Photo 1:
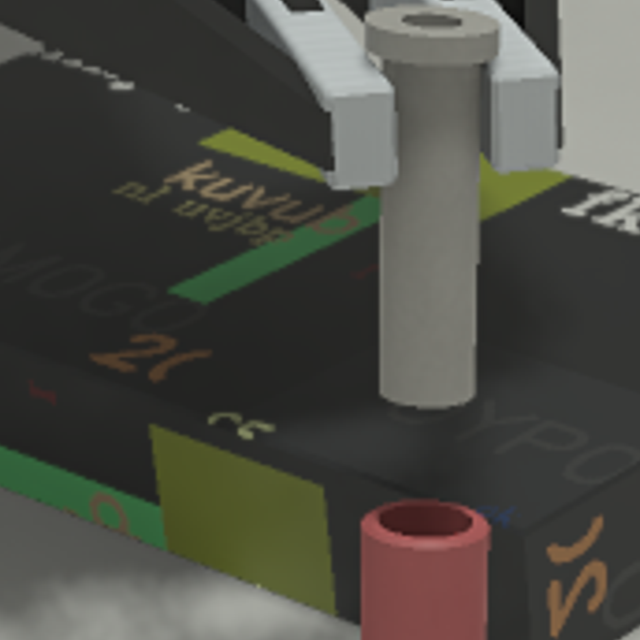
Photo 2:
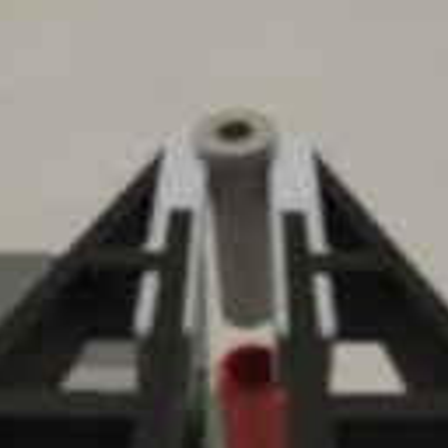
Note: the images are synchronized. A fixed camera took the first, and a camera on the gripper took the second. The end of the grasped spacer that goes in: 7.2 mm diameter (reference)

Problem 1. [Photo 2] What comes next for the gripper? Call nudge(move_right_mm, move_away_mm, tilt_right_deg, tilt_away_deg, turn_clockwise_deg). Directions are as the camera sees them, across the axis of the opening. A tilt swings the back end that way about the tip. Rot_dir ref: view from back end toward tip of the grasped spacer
nudge(0.0, 0.0, 0, 0, 0)
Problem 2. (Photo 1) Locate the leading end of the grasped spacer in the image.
(426, 391)
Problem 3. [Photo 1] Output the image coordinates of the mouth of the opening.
(425, 520)
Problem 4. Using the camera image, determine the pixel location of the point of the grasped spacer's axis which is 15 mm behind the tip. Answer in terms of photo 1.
(429, 193)
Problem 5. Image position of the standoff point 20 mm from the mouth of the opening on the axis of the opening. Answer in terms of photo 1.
(429, 264)
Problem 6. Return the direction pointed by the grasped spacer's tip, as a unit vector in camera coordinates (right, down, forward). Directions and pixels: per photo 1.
[-0.07, 0.87, 0.50]
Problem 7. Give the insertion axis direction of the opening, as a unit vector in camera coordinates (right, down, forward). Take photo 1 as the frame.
[-0.07, 0.86, 0.50]
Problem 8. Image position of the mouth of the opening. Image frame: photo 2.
(251, 366)
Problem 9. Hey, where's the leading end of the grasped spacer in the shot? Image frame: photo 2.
(247, 309)
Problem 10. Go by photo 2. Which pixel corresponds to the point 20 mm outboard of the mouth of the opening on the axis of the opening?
(243, 250)
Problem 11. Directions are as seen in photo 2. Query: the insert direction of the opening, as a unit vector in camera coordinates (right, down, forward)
[0.05, 0.87, 0.49]
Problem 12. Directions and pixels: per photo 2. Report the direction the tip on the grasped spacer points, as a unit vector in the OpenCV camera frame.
[0.05, 0.87, 0.50]
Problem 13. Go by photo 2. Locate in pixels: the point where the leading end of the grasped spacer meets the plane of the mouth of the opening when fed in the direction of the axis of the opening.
(252, 366)
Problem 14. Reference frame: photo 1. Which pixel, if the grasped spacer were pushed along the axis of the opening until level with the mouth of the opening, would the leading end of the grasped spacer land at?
(424, 520)
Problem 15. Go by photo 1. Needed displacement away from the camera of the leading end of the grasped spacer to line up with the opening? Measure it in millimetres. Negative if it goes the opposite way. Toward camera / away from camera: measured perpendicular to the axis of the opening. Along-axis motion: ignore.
0
